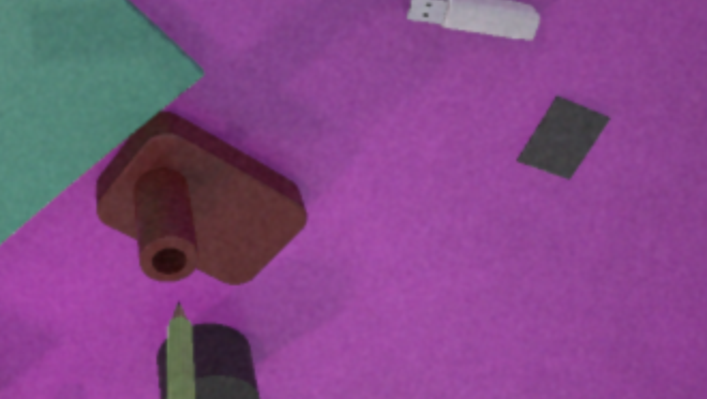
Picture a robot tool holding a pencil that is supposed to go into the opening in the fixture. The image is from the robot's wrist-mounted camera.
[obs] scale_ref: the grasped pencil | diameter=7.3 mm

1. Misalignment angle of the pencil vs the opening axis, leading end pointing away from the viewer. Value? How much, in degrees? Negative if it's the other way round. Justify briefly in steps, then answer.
If it were straight, the pencil would be seen about 44° from end-on
It's seen about 27° from end-on
Its back end leans 44 - 27 = 17° toward the viewer, so its leading end points away from the viewer
Answer: 17
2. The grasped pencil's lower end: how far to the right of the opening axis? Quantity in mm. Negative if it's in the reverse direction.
1.3
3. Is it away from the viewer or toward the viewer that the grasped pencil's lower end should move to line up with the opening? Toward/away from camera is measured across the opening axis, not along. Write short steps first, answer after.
Leading end at x=178, y=302, opening at x=169, y=261
Gap along the axis ≈ 3.0 mm
Pushed straight in, it lands at x=177, y=295
Its miss has a component of 35.1 px away from the viewer
Scale that way ≈ 2.44 px/mm
Offset = 35.1 / 2.44 = 14.4 mm
Answer: toward
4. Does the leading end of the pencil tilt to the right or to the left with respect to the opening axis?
right
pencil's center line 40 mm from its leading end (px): x=180, y=371
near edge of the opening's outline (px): x=167, y=247
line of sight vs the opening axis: 42°
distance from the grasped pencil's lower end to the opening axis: 14.5 mm
